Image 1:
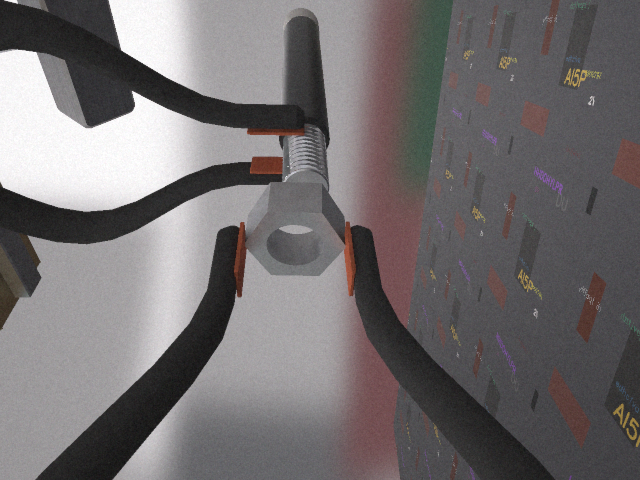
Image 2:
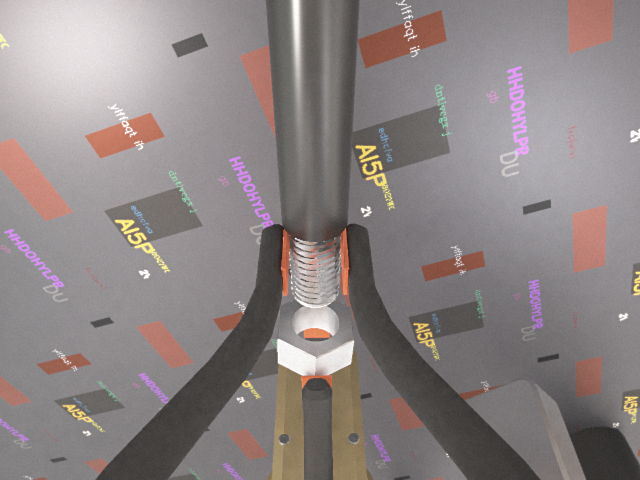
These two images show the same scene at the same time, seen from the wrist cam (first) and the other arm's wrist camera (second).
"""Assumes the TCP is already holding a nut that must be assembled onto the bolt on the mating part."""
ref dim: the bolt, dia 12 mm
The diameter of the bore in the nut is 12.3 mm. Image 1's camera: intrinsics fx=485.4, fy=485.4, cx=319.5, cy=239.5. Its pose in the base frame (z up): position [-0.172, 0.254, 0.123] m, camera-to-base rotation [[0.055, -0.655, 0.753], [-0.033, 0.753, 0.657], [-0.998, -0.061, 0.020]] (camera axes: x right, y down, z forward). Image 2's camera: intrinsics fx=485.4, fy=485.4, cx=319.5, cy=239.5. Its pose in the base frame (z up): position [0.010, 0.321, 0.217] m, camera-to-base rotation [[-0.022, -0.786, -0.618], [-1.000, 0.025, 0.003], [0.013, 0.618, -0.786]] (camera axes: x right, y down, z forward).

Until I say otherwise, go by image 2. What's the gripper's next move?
Tilt the nut's back end 2 degrees to the right and 2 degrees away from the viewer, pivoting on its leading end. Move the nut 2.3 mm away from the viewer. Then slide it straight on.
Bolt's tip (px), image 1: [305, 189]
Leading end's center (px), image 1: [296, 214]
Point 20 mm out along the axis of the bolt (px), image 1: [307, 244]
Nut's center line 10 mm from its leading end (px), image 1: [295, 245]
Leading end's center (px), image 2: [315, 322]
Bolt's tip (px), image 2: [315, 290]
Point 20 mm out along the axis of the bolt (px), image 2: [316, 337]
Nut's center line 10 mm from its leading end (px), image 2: [314, 345]
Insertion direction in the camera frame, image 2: [0.00, -0.72, -0.69]
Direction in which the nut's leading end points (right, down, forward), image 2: [0.03, -0.75, -0.66]
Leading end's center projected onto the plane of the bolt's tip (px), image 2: [315, 297]
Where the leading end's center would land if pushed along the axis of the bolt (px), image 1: [296, 189]
